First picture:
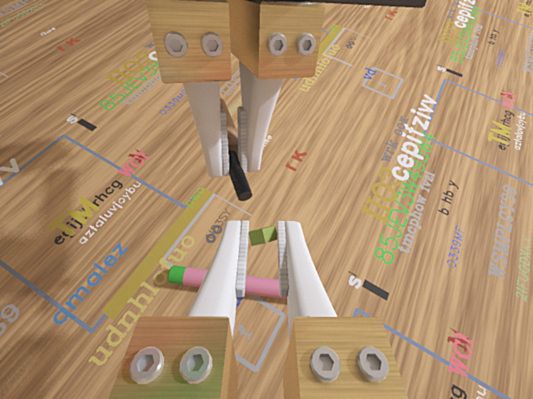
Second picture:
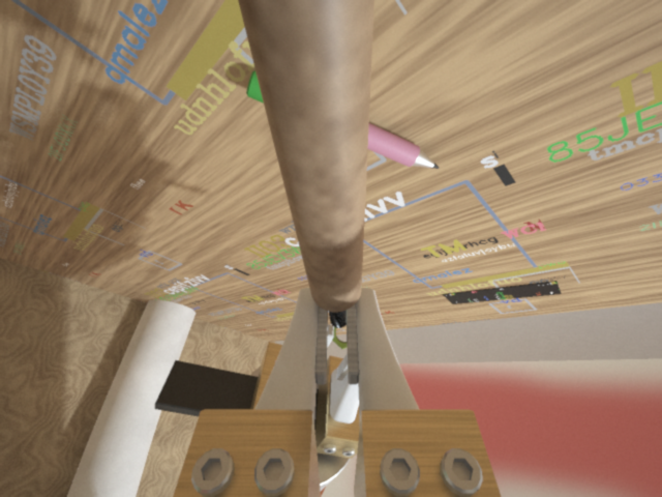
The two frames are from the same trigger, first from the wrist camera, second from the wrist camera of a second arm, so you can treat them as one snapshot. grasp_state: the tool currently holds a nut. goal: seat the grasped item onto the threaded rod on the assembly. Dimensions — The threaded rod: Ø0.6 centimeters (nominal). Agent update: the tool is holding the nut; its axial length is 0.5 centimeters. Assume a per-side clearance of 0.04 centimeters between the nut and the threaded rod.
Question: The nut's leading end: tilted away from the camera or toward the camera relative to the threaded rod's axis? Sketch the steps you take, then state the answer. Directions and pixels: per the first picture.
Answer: If it were straight, the nut would be seen about 67° from end-on
It's seen about 91° from end-on
Its rear end leans 91 - 67 = 24° away from the camera, so its leading end points toward the camera
So: Toward
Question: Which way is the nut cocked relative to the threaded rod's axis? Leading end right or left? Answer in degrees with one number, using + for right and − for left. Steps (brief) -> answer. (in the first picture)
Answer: Leading end at (261,228)
10 mm back along its center line: (267,256)
If it were straight, that would be at (271,253)
The difference has a component of 3.6 px left
At about 2.91 px/mm, that's 3.6 / 2.91 = 1.2 mm
Its rear end leans asin(1.2 / 10) = 7° that way, so its leading end points right
So: 7
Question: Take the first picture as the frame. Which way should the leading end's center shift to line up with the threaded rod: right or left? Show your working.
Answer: Leading end at (261,228), threaded rod at (245,197)
Gap along the axis ≈ 13.9 mm
Pushed straight on, it lands at (249,196)
Its miss has a component of 3.7 px right
Scale that way ≈ 2.64 px/mm
Offset = 3.7 / 2.64 = 1.4 mm
So: Left
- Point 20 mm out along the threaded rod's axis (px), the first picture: (262,244)
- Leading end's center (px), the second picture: (345,333)
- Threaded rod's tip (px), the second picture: (339,319)
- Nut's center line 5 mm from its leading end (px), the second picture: (345,332)
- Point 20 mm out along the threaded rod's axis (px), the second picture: (341,339)
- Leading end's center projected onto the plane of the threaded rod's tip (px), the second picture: (344,318)
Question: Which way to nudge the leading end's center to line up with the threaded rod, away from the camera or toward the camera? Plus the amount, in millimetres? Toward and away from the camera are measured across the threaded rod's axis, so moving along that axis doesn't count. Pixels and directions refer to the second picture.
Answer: Toward, 0.1 mm
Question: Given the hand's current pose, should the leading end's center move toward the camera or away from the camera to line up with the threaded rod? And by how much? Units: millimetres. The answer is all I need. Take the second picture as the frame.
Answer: Toward, 0.1 mm
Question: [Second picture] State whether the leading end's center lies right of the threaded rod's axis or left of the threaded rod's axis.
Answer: Right
